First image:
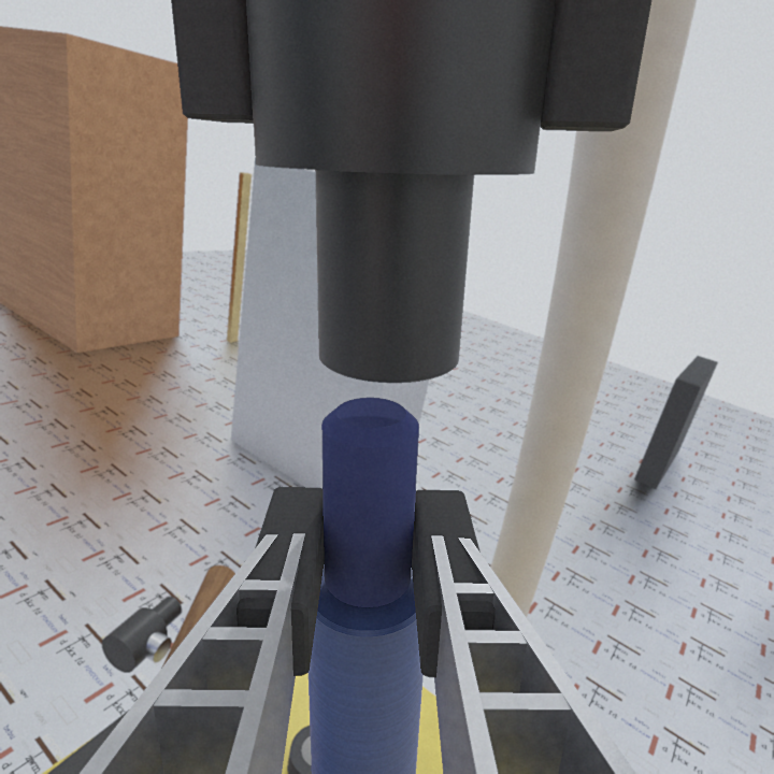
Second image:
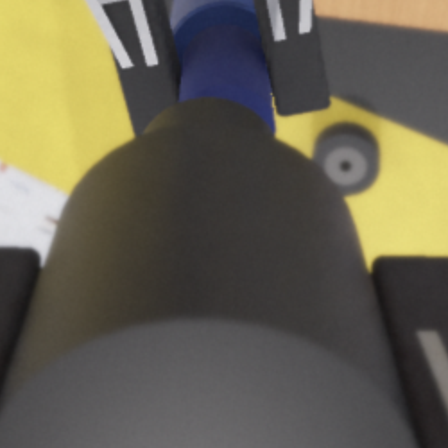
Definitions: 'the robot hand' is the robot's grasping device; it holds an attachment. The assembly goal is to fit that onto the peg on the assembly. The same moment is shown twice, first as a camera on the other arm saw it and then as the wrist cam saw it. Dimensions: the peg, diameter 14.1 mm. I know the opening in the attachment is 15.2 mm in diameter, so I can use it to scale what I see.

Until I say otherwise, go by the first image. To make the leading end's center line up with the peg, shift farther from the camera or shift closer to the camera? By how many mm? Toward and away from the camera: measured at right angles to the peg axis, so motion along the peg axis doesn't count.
0.5 mm farther
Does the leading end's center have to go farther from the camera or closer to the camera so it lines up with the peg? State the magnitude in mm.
0.5 mm farther
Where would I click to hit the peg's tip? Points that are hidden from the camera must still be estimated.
(370, 411)
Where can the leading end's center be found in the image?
(388, 357)
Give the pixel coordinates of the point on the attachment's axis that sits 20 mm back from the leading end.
(393, 203)
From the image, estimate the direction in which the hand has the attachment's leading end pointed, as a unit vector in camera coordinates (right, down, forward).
[-0.03, 0.92, 0.39]
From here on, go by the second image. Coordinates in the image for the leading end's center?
(208, 163)
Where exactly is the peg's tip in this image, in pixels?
(226, 137)
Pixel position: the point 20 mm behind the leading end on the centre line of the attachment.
(206, 243)
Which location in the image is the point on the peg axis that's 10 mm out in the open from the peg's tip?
(226, 169)
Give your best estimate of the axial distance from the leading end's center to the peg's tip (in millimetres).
8.5
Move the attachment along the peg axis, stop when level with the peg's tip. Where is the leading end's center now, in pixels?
(209, 136)
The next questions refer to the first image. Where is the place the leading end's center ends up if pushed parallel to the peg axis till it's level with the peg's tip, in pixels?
(387, 413)
